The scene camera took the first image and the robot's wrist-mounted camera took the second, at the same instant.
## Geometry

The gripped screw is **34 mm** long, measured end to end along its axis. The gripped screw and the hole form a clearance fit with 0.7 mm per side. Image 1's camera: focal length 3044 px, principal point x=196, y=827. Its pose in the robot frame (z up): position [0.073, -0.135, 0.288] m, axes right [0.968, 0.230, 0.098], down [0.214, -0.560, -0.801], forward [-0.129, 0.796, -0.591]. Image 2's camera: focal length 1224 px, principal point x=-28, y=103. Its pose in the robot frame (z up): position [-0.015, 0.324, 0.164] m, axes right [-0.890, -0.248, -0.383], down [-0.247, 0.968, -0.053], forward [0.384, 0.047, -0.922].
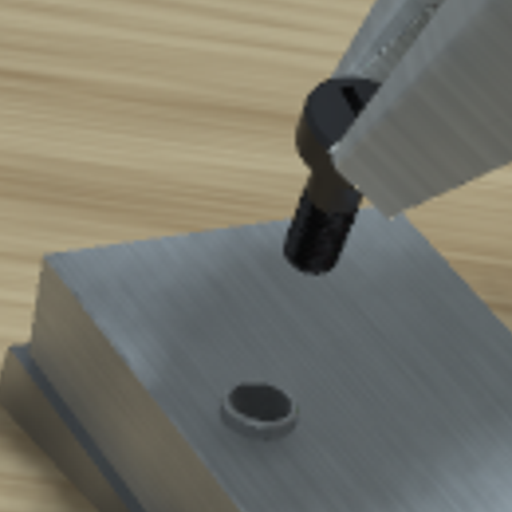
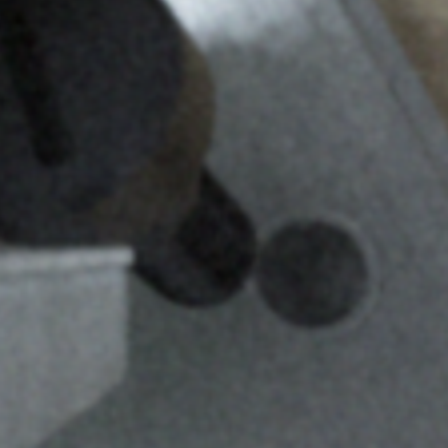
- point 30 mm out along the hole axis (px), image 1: x=291, y=258
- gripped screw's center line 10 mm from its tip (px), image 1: x=325, y=214

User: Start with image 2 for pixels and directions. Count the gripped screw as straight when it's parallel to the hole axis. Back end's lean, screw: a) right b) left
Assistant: b

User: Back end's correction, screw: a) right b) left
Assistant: a
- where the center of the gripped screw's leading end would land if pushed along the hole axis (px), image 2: x=282, y=272
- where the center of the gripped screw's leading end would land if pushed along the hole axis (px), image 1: x=277, y=404
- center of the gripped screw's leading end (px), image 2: x=202, y=254
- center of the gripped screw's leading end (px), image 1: x=310, y=254

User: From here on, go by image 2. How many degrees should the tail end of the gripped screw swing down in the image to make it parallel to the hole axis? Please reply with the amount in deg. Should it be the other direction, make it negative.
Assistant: 15.5

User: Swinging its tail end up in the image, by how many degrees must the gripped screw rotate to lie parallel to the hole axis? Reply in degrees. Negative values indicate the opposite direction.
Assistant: -15.5
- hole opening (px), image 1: x=260, y=402
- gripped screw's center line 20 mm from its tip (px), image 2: x=112, y=162
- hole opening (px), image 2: x=310, y=273
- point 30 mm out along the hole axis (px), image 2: x=241, y=256
